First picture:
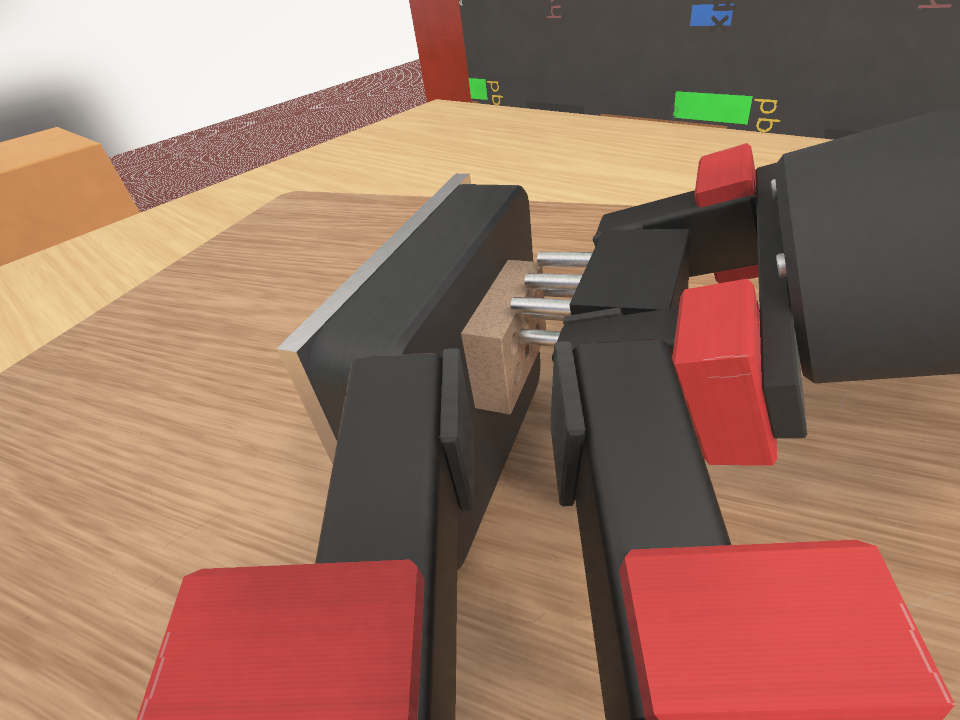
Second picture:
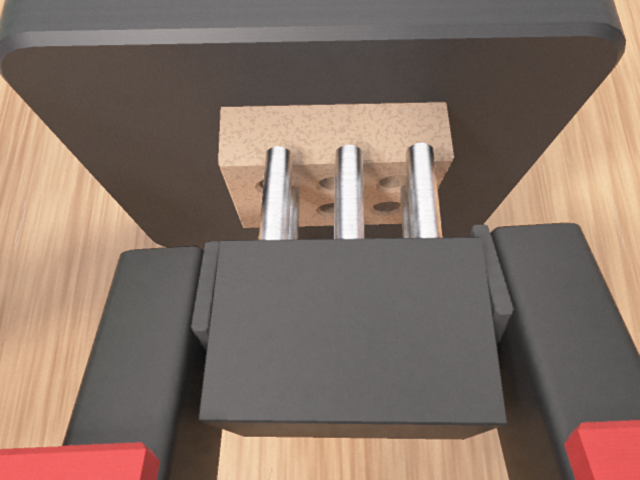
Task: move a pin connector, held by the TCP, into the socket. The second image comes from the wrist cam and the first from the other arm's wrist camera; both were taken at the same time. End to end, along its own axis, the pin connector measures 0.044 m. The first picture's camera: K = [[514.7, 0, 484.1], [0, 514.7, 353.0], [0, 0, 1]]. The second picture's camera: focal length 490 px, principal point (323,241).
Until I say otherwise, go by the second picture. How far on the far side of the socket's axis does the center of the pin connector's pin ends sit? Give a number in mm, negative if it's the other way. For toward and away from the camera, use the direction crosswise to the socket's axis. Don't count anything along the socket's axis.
-14.0
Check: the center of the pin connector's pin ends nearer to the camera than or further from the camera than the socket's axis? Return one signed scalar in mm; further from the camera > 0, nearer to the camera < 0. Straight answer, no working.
-14.0
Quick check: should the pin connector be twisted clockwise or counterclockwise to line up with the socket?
clockwise
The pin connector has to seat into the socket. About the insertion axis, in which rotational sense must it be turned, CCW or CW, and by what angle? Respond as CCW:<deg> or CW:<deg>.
CW:4
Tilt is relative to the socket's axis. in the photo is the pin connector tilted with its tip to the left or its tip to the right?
right
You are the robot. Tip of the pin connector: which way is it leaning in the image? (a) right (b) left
a
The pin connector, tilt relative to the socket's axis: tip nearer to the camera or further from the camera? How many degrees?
further, 6°
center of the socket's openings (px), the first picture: (527,336)
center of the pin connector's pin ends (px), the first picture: (530,296)
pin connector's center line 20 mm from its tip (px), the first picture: (593,299)
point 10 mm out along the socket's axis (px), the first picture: (557,340)
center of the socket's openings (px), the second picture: (334,198)
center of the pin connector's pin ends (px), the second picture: (349,172)
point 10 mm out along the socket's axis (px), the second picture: (336,243)
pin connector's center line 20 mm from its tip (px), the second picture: (350,275)
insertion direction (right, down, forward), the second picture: [-0.03, -0.94, 0.34]
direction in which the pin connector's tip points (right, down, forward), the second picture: [0.02, -0.90, 0.43]
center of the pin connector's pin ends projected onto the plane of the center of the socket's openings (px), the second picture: (348,165)
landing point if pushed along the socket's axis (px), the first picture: (526,296)
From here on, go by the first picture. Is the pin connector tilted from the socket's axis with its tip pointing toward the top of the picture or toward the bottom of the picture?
down
